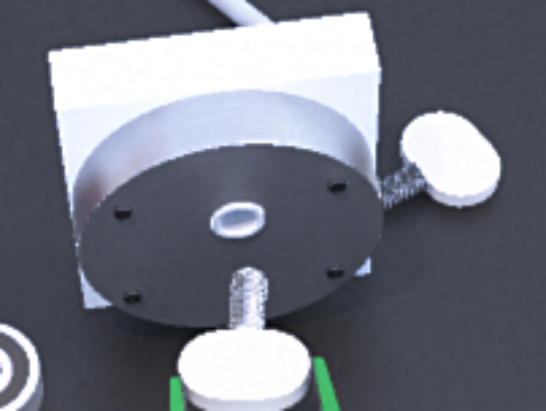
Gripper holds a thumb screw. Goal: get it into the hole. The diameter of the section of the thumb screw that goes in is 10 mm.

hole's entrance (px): (238, 222)
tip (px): (249, 280)
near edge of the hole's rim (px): (236, 212)
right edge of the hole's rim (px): (256, 219)
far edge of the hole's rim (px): (240, 233)
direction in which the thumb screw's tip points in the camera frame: [0.08, -0.71, 0.70]

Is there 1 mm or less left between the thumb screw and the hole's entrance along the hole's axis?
no
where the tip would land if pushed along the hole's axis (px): (241, 233)
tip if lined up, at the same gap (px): (246, 269)

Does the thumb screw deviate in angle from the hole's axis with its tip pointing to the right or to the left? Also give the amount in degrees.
9 degrees right

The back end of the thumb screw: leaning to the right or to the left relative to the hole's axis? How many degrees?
9 degrees left

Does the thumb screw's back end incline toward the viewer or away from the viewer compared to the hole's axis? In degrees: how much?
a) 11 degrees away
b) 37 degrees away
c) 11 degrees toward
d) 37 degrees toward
c

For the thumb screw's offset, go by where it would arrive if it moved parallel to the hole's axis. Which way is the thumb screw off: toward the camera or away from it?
Away from the camera, 5.6 mm.

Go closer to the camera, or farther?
Closer.

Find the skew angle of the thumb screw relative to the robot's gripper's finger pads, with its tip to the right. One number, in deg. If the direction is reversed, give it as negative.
9
